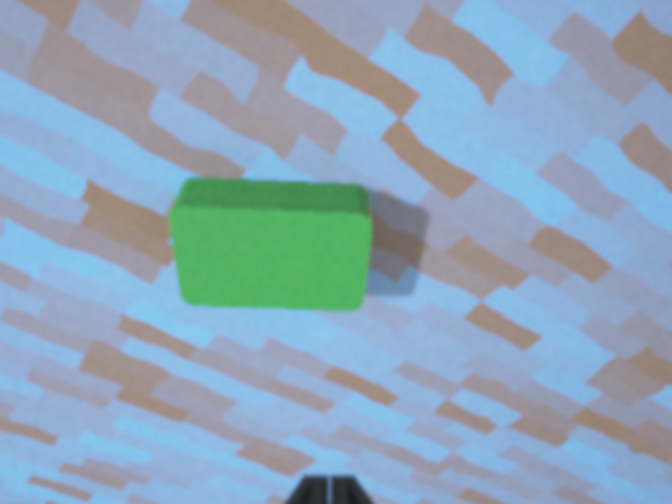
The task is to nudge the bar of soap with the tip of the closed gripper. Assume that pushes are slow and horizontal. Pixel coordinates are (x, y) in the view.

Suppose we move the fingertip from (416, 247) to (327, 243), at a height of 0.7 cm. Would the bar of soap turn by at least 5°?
No
